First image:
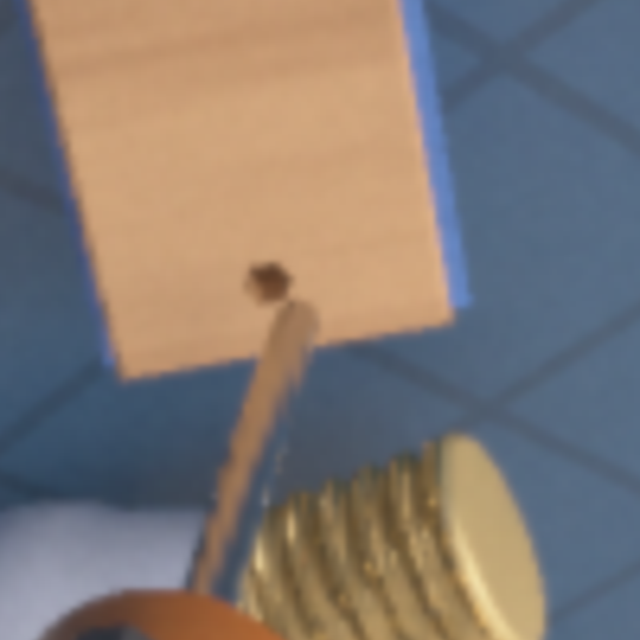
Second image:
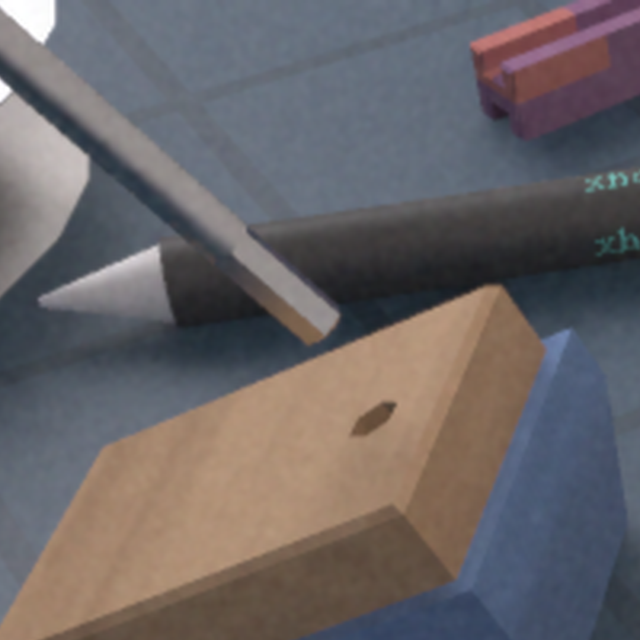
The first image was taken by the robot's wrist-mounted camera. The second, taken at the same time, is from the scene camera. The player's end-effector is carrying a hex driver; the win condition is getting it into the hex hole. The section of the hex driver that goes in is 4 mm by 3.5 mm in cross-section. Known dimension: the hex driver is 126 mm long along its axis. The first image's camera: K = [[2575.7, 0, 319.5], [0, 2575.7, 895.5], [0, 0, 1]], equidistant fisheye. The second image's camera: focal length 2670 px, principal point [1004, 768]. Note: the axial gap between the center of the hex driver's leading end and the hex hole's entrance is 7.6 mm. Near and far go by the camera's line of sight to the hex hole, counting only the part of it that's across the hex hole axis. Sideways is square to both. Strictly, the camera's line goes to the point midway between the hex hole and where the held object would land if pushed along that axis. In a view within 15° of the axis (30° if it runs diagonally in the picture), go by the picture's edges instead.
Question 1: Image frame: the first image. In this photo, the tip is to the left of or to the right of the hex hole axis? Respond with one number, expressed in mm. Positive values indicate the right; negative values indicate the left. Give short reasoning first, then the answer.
Tip at [298, 317], hex hole at [267, 284]
Gap along the axis ≈ 7.6 mm
Pushed straight in, it lands at [295, 279]
Its miss has a component of 28.8 px to the right
Scale that way ≈ 11.15 px/mm
Offset = 28.8 / 11.15 = 2.6 mm
Answer: 2.6
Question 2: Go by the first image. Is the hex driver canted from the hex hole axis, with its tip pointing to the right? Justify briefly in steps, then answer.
Tip at [298, 317]
50 mm back along its center line: [220, 560]
If it were straight, that would be at [323, 637]
The difference has a component of 96.9 px to the left
At about 14.2 px/mm, that's 96.9 / 14.2 = 6.8 mm
Its tail end leans asin(6.8 / 50) = 8° that way, so its tip points to the right
Answer: Yes
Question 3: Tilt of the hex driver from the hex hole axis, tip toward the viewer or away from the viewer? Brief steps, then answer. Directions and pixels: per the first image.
Tip at [298, 317]
50 mm back along its center line: [220, 560]
If it were straight, that would be at [323, 637]
The difference has a component of 76.9 px toward the viewer
At about 11.85 px/mm, that's 76.9 / 11.85 = 6.5 mm
Its tail end leans asin(6.5 / 50) = 7° that way, so its tip points away from the viewer
Answer: Away
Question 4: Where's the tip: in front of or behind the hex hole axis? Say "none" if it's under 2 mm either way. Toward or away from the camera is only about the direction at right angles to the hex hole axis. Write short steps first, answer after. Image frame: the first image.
The first image: tip at [298, 317], hex hole at [267, 284]
The second image: tip at [325, 326], hex hole at [373, 419]
Let g be the gap along the axis, d the offset away from the first image's camera, and s the offset to the right in the first image
s ≈ 2.6 mm
In the first image it looks 3.1 mm out along the axis: 0.44 g + 0.9 d - 0.01 s = 3.1
In the second image it looks 7.9 mm out along the axis: 0.93 g - 0.24 d + 0.27 s = 7.9
Solving: g = 7.7 mm, d = -0.3 mm
Answer: none
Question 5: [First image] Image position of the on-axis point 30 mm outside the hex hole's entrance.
[276, 449]
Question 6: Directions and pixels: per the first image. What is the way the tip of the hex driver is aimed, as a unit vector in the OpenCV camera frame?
[0.10, -0.54, 0.84]
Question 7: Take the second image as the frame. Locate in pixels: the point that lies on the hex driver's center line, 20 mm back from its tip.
[126, 153]
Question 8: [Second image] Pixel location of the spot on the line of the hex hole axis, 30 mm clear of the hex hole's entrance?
[131, 110]
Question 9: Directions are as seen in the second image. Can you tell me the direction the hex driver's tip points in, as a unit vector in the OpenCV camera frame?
[0.59, 0.54, 0.60]
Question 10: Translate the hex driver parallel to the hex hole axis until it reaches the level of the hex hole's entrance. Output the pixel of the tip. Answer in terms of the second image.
[382, 400]
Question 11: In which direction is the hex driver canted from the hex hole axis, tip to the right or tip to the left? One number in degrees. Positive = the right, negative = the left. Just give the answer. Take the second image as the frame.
11
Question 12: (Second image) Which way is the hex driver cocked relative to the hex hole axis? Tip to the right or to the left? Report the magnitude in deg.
11° right
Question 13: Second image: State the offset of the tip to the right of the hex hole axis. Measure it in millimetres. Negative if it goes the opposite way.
1.5
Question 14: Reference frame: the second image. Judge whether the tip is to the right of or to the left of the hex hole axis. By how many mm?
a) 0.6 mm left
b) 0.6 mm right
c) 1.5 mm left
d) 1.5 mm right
d
